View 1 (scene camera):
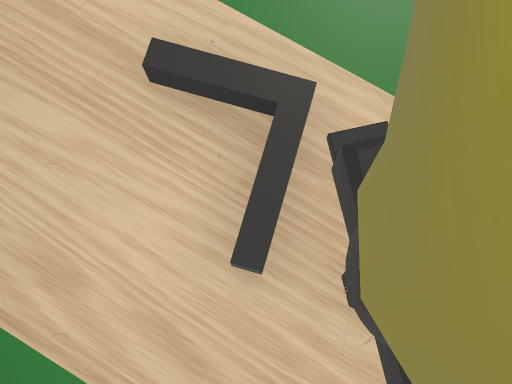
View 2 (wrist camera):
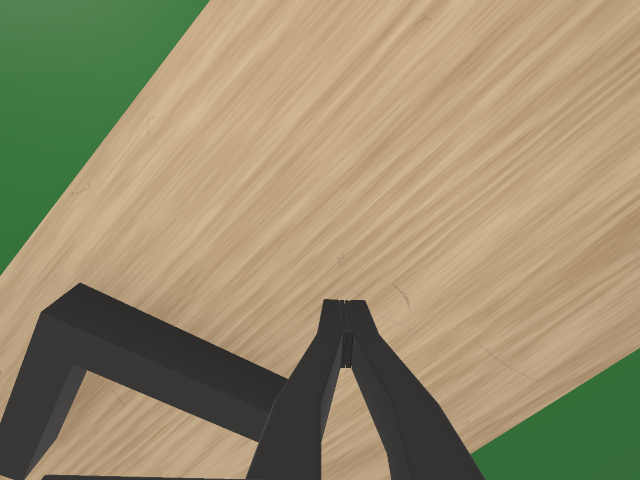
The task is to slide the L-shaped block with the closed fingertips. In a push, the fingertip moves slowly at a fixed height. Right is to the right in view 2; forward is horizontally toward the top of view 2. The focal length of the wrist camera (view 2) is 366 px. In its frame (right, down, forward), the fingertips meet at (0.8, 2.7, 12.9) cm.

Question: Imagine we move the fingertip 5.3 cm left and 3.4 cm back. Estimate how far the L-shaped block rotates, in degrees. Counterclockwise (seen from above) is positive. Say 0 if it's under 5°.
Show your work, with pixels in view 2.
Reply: The push goes from (343, 317) to (203, 392).
In view 2, it goes mostly left.
The center of mass is at (120, 380). Projected to the push's height, it's at (116, 386).
The push's line passes below the center of mass.
Pushing left, below the center of mass, turns it clockwise.
Answer: -16

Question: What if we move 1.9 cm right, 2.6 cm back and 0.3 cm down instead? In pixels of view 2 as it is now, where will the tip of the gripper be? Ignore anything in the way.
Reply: (389, 369)
